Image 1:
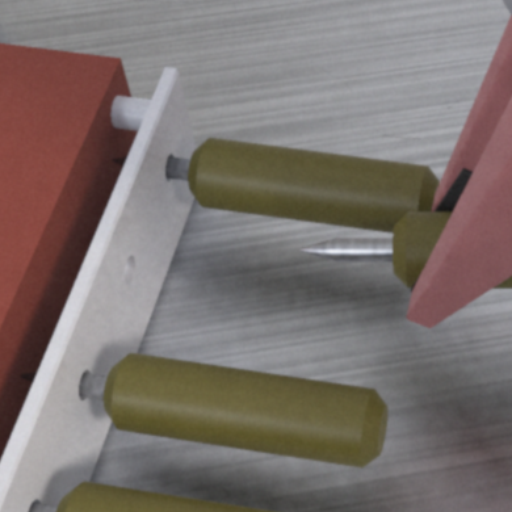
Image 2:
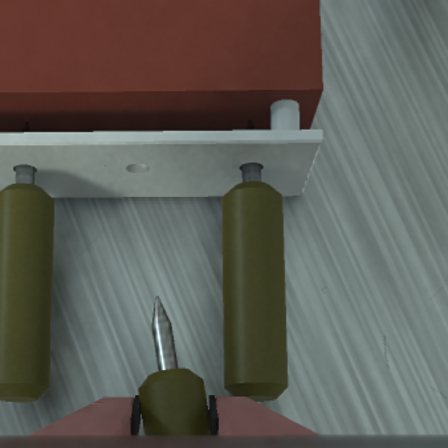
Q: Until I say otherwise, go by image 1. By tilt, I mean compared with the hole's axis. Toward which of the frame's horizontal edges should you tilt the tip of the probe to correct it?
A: Toward the top edge
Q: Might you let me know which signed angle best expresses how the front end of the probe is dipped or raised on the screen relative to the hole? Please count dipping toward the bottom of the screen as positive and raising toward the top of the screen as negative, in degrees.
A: +7.6°
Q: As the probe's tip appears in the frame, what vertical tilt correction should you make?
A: Tip tilted up
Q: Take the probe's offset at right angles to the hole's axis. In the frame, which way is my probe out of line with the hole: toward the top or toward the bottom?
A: top
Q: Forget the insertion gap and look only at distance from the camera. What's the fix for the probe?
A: Move it away from the camera.
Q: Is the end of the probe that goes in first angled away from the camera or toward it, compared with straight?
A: toward
